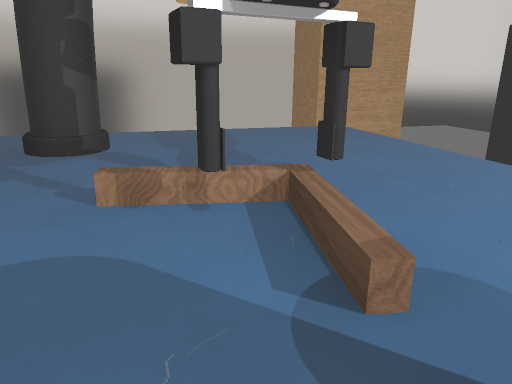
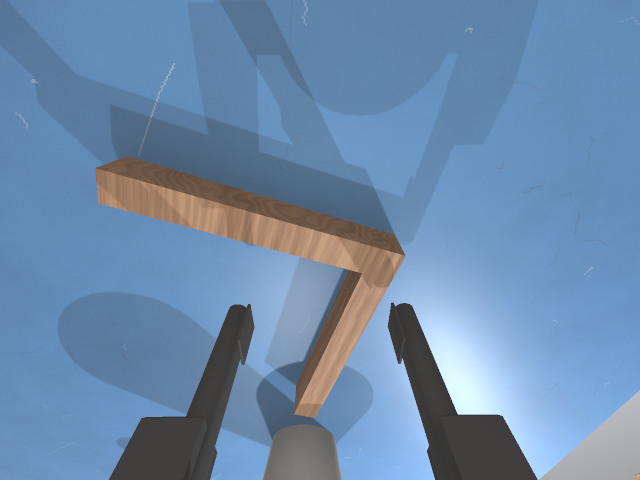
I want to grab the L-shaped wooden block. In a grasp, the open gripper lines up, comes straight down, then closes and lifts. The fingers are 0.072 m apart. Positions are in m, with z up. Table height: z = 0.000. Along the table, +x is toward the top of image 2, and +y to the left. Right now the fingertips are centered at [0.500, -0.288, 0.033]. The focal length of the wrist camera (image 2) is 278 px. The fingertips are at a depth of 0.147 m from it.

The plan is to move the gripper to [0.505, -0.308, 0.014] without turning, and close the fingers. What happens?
It's held firmly, and lifts cleanly.

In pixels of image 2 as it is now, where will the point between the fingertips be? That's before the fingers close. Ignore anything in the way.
[354, 284]

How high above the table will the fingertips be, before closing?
0.014 m

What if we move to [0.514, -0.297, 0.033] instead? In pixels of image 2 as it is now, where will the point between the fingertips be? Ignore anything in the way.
[338, 293]

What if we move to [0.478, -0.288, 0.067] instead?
[321, 402]

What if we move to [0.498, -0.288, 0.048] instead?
[321, 339]

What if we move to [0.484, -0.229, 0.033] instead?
[213, 336]
